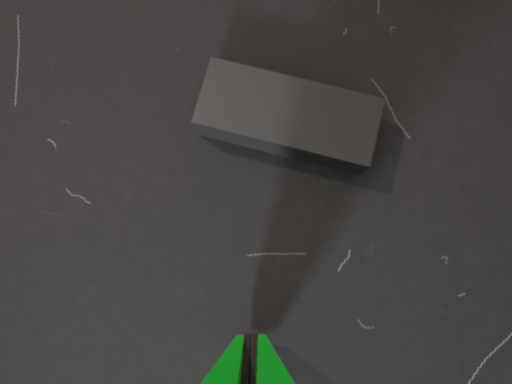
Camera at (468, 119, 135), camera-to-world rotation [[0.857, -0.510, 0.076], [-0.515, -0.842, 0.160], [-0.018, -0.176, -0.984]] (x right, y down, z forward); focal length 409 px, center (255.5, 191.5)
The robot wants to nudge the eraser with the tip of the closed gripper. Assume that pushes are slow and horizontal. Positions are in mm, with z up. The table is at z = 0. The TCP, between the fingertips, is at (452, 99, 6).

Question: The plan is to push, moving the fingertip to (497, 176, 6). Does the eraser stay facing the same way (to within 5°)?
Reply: No.

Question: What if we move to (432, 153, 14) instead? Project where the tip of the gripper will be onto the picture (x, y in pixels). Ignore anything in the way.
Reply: (99, 230)
